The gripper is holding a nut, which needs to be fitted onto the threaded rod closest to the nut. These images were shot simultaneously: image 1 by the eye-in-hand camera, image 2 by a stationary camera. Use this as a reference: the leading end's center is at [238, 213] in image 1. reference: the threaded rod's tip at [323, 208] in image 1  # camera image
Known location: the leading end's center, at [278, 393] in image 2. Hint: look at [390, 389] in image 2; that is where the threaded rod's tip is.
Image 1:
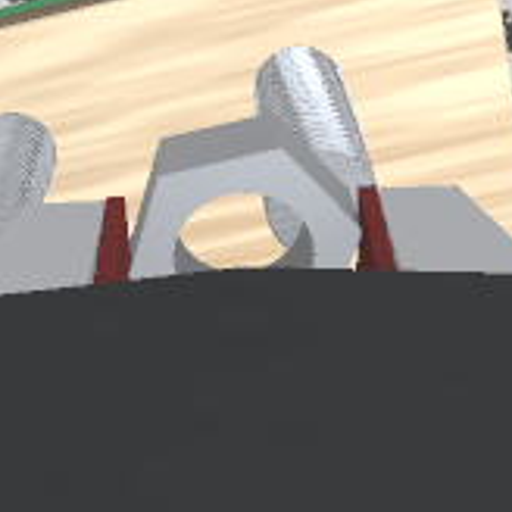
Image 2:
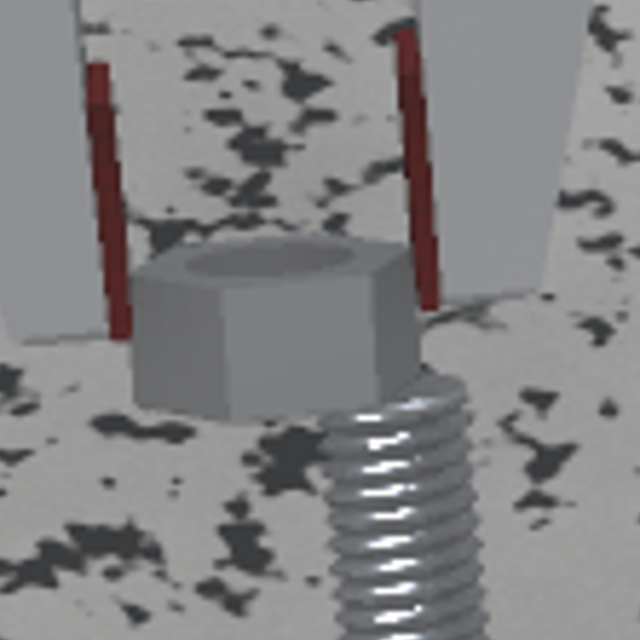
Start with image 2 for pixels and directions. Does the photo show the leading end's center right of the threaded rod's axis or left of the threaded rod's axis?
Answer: left

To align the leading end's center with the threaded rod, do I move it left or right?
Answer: right

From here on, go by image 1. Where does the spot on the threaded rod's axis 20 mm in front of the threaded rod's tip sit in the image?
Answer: [347, 325]

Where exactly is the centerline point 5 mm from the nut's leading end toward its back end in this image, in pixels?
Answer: [241, 238]

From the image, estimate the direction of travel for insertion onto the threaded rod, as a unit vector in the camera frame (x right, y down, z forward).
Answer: [-0.03, -0.39, 0.92]

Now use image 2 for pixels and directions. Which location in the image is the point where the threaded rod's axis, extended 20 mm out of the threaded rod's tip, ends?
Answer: [362, 73]

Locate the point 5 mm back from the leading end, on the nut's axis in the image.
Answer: [273, 315]

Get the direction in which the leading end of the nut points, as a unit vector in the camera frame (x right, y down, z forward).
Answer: [0.07, 0.96, 0.26]

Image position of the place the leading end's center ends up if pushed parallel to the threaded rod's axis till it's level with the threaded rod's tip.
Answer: [279, 399]

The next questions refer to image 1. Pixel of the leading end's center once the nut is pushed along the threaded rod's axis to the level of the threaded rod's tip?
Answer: [238, 211]

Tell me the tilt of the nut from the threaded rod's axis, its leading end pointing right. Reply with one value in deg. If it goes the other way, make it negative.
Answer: -2

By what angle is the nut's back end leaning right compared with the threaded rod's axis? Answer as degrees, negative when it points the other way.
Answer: 2
